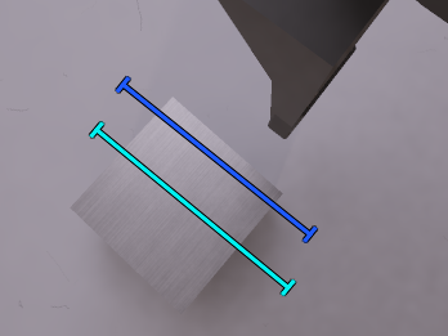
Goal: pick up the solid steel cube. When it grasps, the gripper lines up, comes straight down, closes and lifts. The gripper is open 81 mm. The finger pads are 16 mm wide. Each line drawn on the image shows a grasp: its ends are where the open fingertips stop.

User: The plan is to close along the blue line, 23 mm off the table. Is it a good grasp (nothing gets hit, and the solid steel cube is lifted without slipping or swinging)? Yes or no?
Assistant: Yes
